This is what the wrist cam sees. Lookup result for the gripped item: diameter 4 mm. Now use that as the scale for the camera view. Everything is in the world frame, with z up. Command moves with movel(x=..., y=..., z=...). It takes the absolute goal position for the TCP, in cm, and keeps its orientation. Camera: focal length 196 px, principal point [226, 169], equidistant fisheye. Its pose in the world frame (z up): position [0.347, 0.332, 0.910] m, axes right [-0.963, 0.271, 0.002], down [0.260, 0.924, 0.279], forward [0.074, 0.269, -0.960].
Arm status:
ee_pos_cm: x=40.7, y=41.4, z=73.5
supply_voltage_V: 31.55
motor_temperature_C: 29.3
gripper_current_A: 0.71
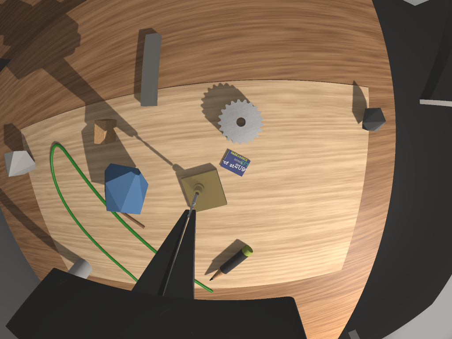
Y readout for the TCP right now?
41.4 cm

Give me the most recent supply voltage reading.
31.55 V
